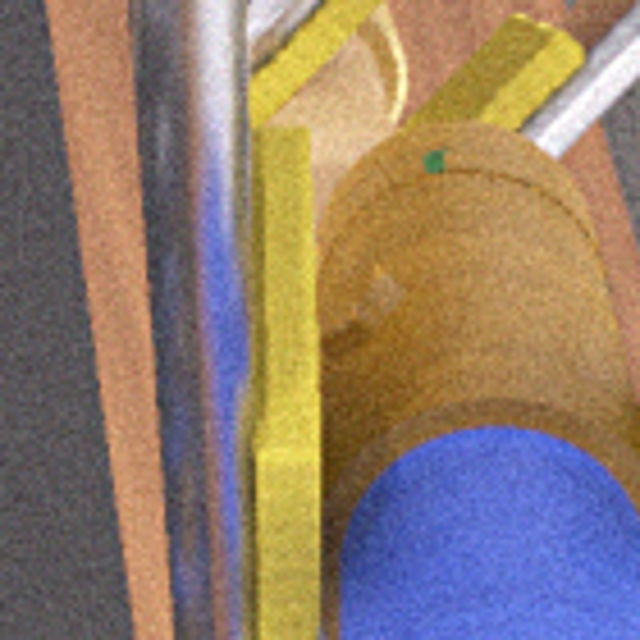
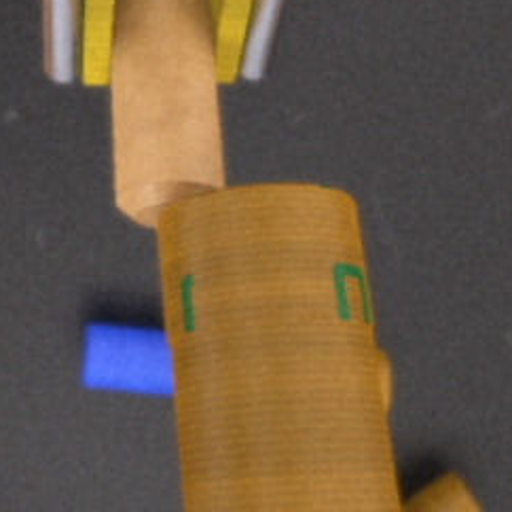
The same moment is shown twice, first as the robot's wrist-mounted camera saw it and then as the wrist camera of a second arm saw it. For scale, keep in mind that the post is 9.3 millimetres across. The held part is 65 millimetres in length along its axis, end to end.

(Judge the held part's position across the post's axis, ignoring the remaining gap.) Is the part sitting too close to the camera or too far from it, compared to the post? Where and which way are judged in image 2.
Too close
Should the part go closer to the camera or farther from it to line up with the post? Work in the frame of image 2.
Farther
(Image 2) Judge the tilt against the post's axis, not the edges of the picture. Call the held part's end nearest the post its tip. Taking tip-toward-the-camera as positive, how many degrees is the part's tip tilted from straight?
5 degrees
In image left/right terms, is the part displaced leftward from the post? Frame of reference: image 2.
No
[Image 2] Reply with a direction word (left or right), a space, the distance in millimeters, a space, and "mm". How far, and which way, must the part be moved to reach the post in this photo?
left 6.8 mm
